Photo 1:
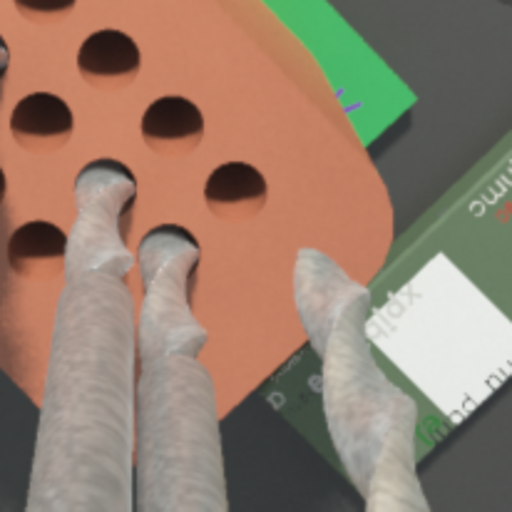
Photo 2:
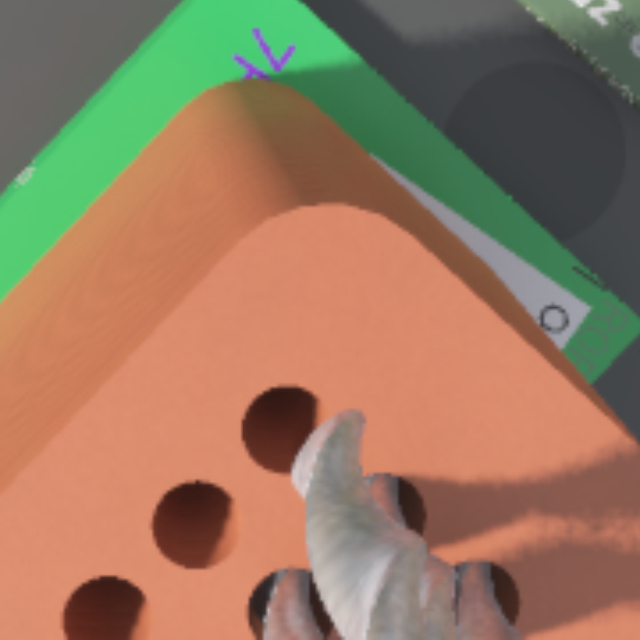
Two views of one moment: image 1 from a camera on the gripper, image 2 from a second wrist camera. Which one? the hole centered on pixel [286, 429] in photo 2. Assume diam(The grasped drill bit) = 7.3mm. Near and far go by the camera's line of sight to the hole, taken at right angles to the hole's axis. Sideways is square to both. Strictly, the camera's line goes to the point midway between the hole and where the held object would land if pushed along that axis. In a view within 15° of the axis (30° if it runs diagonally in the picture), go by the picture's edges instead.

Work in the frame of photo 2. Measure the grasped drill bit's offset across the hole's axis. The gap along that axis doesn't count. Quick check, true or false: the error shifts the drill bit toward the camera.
True
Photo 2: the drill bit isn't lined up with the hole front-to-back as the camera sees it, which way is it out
forward, toward the camera
